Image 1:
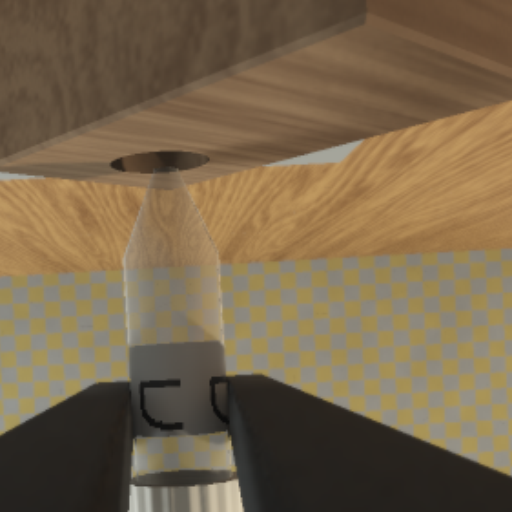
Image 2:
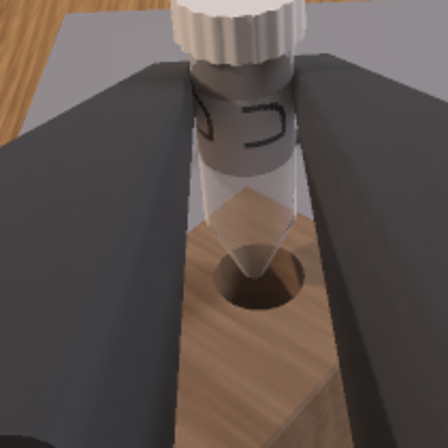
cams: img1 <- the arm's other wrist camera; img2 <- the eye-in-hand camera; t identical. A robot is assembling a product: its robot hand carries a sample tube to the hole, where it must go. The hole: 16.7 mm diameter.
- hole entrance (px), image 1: (159, 162)
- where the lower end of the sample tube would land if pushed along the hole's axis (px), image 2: (254, 274)
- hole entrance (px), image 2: (259, 275)

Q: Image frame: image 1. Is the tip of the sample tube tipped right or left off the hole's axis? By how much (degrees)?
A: 0 degrees
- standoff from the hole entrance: 1.1 mm
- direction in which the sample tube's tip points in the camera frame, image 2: [0.06, 0.85, 0.52]

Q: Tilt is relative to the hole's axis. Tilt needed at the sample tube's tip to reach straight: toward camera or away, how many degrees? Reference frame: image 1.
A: Toward, 2°

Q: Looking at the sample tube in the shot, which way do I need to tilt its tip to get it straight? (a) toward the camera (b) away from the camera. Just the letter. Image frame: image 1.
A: a
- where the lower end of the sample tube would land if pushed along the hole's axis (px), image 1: (165, 163)
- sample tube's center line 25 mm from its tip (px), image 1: (174, 319)
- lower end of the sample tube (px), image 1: (165, 169)
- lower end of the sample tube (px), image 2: (253, 269)
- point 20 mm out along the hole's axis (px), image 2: (255, 190)

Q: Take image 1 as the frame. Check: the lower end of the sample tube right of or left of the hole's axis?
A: right

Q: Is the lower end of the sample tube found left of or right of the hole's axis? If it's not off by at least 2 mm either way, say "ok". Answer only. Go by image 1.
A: ok

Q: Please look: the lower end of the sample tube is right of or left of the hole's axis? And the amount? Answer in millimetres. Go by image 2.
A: 0.9 mm left

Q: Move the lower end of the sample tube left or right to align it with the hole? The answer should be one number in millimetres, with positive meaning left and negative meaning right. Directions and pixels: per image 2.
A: -0.9
